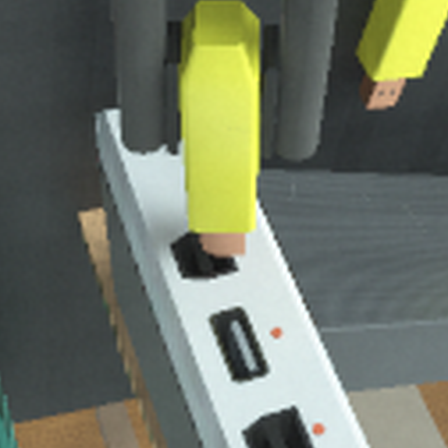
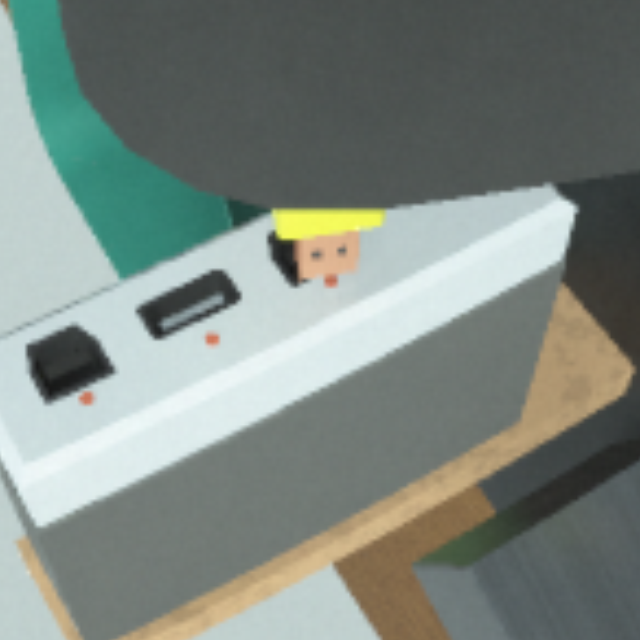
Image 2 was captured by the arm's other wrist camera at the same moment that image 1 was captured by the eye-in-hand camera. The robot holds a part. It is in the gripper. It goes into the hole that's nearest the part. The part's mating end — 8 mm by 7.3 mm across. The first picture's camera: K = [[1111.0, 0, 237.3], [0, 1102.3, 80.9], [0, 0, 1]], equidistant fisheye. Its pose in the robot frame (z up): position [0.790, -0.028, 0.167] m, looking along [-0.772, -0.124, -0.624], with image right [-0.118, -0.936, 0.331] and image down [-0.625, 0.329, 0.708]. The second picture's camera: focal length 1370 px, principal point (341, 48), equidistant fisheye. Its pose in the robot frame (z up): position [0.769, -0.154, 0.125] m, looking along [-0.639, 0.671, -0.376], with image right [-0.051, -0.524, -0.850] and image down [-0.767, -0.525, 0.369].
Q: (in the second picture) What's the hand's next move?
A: Roll the part 20.4 deg counterclockwise, as seen from its tail end. Shift the part 2.6 mm left and 3.2 mm away from the camera. Then guide it straight in.
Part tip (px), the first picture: (223, 237)
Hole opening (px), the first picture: (202, 254)
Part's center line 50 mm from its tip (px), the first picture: (219, 41)
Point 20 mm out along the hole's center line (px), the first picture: (202, 187)
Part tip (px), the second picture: (324, 255)
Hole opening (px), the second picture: (306, 247)
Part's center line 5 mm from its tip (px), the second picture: (324, 234)
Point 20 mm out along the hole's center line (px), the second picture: (307, 162)
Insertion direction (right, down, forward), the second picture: [-0.03, 0.68, 0.73]
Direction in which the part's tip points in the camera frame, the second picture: [-0.01, 0.70, 0.72]
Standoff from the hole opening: 2.8 mm
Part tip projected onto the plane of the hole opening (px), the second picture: (324, 266)
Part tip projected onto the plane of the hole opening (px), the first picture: (223, 246)

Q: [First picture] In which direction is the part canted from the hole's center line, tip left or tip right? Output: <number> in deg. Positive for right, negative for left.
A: 1.4

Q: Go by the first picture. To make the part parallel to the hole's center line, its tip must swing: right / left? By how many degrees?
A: Left, 1.4 deg
